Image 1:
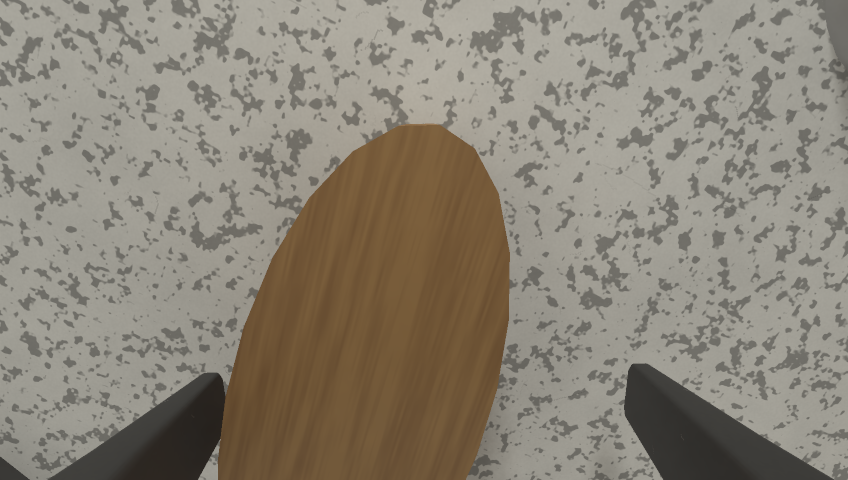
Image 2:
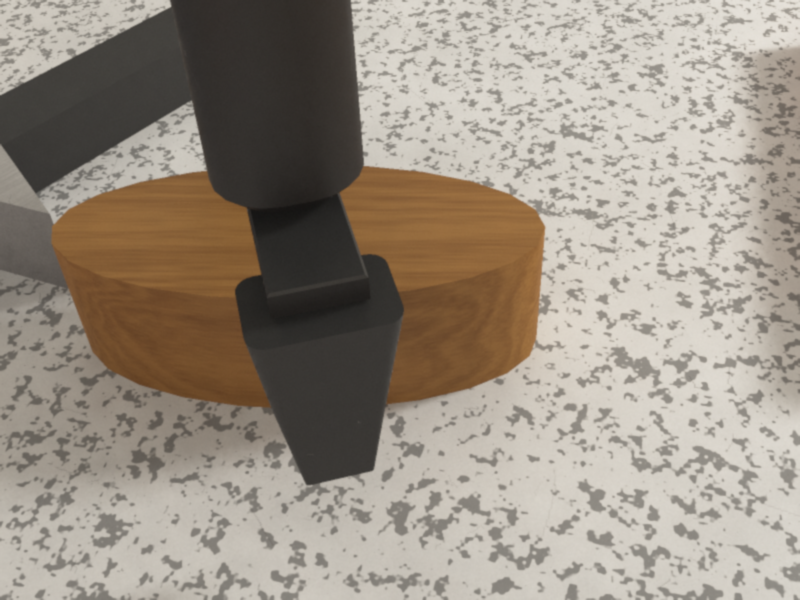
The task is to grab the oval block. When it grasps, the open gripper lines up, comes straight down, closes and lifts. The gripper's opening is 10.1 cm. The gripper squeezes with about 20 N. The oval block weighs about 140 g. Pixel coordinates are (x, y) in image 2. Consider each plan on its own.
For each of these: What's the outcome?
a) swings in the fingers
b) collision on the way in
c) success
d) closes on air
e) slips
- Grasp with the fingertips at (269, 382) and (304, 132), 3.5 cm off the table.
c
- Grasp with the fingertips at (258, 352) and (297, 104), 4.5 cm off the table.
d
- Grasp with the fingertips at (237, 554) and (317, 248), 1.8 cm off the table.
b
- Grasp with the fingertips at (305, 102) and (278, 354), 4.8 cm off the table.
d
